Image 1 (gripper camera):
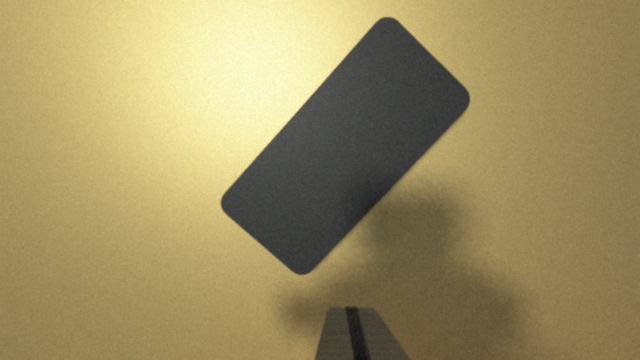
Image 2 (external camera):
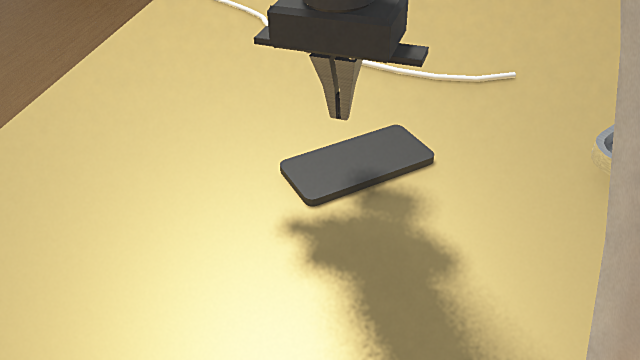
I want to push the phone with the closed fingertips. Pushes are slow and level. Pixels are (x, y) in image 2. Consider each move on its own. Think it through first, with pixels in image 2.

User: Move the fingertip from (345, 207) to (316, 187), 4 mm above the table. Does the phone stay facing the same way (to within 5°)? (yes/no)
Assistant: Center of mass: (357, 162)
Looking along the push, its line passes 56 mm left of the center of mass.
Pushing on the left turns it clockwise.
Answer: no

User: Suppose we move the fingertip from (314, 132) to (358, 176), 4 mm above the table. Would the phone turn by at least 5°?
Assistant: Center of mass: (357, 162)
Looking along the push, its line passes 11 mm right of the center of mass.
Pushing on the right turns it counterclockwise.
Answer: Yes.

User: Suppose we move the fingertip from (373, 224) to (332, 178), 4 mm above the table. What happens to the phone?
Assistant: Center of mass: (357, 162)
Looking along the push, its line passes 34 mm left of the center of mass.
Pushing on the left turns it clockwise.
Answer: It slides, and turns clockwise by about 20° (seen from above).

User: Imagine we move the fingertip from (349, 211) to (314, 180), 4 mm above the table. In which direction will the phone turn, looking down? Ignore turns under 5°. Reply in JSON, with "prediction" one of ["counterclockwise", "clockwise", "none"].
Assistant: Center of mass: (357, 162)
Looking along the push, its line passes 51 mm left of the center of mass.
Pushing on the left turns it clockwise.
Answer: {"prediction": "clockwise"}

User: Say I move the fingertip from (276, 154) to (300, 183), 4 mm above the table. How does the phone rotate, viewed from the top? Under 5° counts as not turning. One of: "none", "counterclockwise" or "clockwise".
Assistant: Center of mass: (357, 162)
Looking along the push, its line passes 64 mm right of the center of mass.
Pushing on the right turns it counterclockwise.
Answer: counterclockwise

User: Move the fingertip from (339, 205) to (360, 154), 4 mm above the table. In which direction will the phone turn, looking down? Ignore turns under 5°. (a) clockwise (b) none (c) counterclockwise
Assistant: Center of mass: (357, 162)
The line of the push goes through the center of mass.
The fingertip meets that side 44° from head-on, so it slides along it, and the force ends up left of the center of mass.
That turns it clockwise.
Answer: a

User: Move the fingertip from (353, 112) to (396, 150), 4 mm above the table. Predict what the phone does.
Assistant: Center of mass: (357, 162)
Looking along the push, its line passes 44 mm left of the center of mass.
Pushing on the left turns it clockwise.
Answer: It slides, and turns clockwise by about 25° (seen from above).

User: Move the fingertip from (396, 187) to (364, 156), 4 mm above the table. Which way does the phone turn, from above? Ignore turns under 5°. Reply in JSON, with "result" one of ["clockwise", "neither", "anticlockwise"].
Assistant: Center of mass: (357, 162)
Looking along the push, its line passes 11 mm right of the center of mass.
Pushing on the right turns it counterclockwise.
Answer: {"result": "anticlockwise"}
